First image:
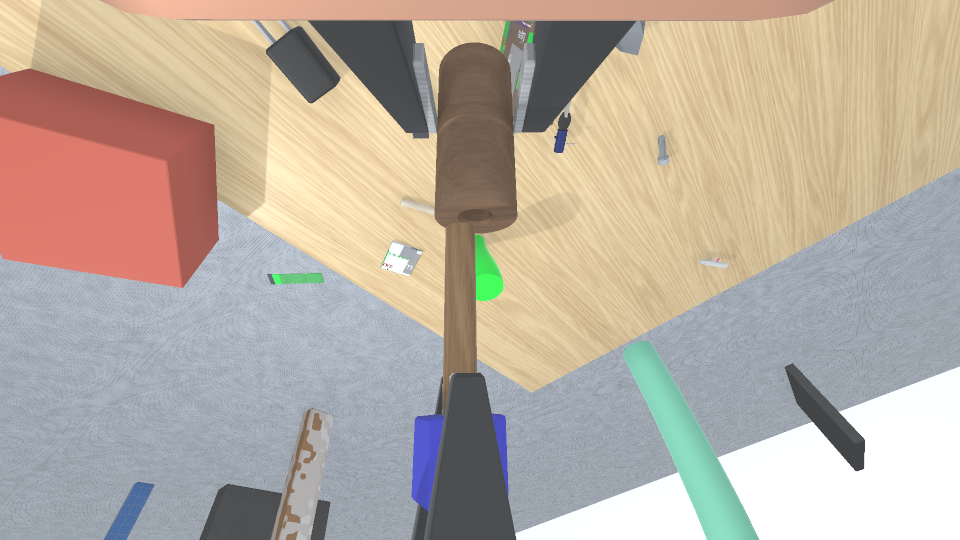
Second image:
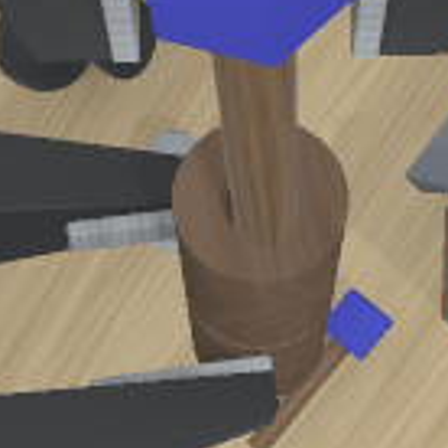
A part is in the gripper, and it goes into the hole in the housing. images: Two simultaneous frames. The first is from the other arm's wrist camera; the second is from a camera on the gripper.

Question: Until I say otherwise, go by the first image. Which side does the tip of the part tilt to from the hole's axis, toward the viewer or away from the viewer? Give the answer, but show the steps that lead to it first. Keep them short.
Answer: If it were straight, the part would be seen about 66° from end-on
It's seen about 64° from end-on
Its back end leans 66 - 64 = 2° toward the viewer, so its tip points away from the viewer
So: away
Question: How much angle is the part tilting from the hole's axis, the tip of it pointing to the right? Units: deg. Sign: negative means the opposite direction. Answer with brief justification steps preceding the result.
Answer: Tip at (460, 229)
30 mm back along its center line: (460, 351)
If it were straight, that would be at (459, 352)
The difference has a component of 0.7 px to the right
At about 4.49 px/mm, that's 0.7 / 4.49 = 0.2 mm
Its back end leans asin(0.2 / 30) = 0° that way
So: 0
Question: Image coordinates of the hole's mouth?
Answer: (476, 217)
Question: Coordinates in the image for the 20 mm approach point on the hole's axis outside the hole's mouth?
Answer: (476, 294)
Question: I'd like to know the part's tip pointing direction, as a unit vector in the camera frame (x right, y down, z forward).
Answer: [-0.02, -0.94, 0.34]
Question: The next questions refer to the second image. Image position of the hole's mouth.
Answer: (260, 198)
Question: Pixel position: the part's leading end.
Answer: (265, 217)
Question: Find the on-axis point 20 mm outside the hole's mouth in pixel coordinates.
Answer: (261, 104)
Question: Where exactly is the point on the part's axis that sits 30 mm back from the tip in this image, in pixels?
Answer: (254, 63)
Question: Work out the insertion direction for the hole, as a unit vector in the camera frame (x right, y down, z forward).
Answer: [0.01, 0.20, 0.98]
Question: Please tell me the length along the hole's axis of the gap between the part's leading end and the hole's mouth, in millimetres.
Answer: 3.2 mm
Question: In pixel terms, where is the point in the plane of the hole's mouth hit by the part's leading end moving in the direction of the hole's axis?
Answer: (265, 229)
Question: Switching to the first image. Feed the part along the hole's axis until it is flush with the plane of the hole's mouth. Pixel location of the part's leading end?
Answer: (460, 217)
